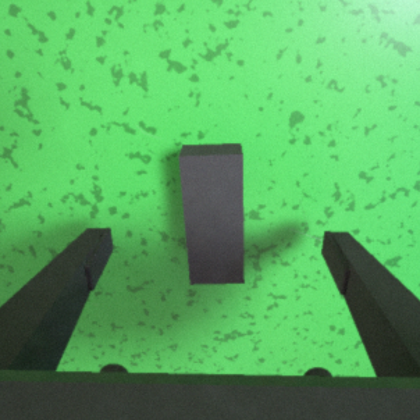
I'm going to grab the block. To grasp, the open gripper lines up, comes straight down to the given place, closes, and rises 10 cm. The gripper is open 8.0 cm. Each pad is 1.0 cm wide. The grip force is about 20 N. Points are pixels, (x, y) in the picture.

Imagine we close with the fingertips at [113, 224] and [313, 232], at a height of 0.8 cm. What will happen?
It's held firmly, and lifts cleanly.
